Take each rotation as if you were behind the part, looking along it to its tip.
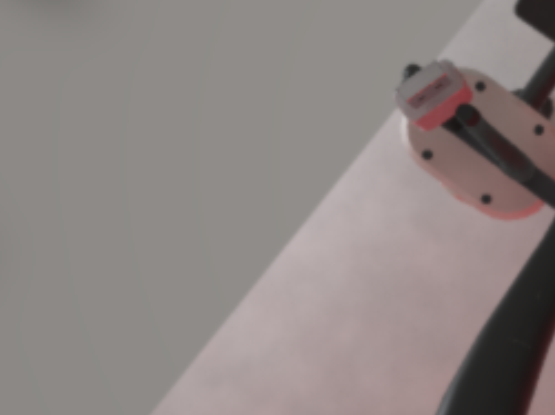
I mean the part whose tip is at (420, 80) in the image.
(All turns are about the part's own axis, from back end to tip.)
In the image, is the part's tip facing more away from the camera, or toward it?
Toward

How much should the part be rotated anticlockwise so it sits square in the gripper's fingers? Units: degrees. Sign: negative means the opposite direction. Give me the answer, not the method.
-16
